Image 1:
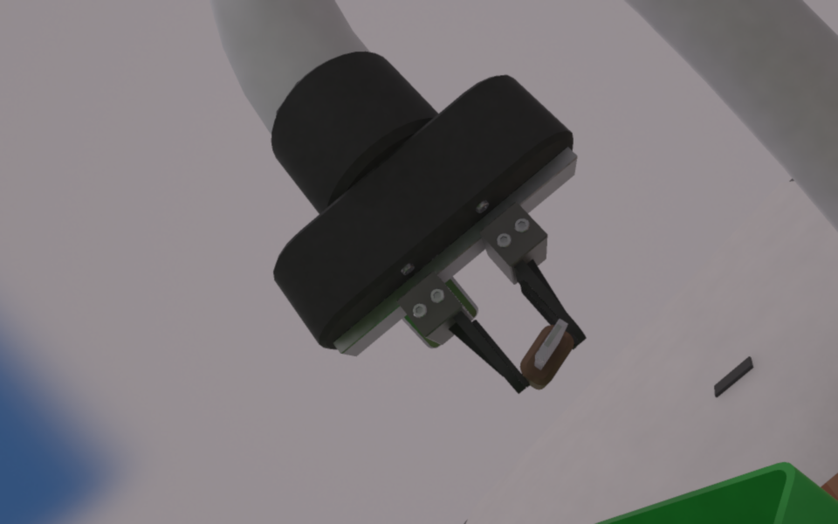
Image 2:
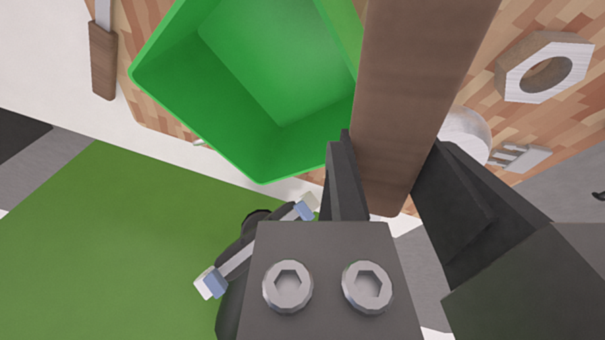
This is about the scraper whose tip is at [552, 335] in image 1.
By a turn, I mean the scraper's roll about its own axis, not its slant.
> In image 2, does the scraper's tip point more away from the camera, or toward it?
Away
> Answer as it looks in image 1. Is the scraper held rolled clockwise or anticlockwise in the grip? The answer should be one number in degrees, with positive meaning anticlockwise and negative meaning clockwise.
+16
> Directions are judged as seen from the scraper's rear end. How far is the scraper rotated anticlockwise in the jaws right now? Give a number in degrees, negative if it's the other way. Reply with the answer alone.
-16
